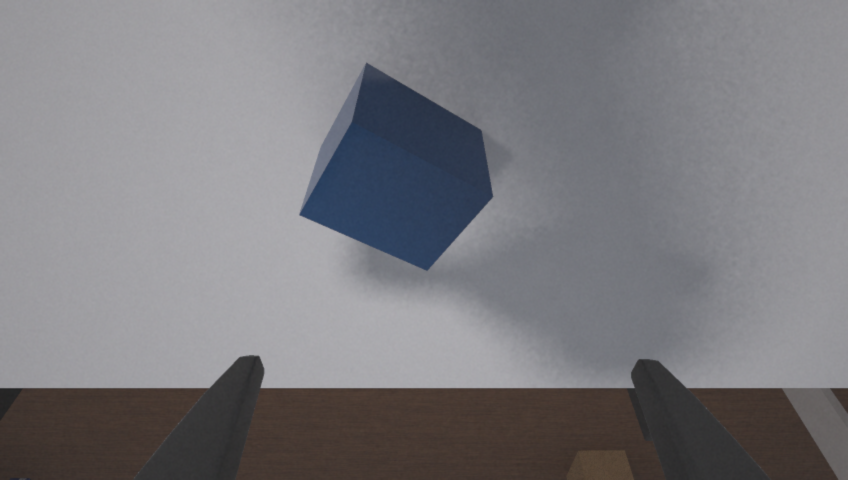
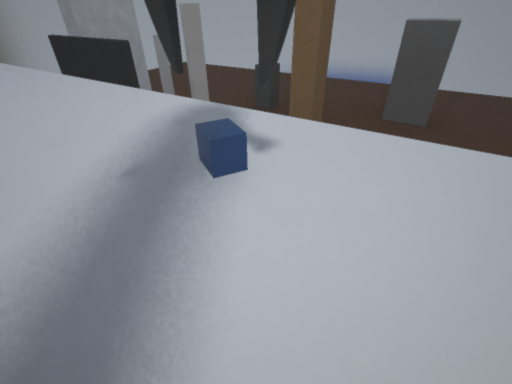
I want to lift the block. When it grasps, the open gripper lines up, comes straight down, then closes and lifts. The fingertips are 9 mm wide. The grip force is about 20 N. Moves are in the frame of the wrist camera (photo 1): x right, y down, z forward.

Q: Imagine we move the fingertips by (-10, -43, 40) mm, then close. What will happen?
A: It slips out as the fingers close.

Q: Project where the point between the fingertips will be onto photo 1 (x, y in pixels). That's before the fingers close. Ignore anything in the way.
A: (412, 208)

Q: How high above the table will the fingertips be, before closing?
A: 18 mm

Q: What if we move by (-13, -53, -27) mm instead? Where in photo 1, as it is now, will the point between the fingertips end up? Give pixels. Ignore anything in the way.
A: (390, 138)

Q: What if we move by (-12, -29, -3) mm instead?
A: (402, 255)

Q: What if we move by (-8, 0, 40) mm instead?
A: (420, 334)

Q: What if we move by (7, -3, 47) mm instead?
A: (462, 323)

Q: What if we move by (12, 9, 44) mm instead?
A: (476, 357)

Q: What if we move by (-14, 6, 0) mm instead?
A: (396, 385)

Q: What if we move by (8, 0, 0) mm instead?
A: (479, 364)

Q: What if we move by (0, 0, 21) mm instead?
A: (445, 346)
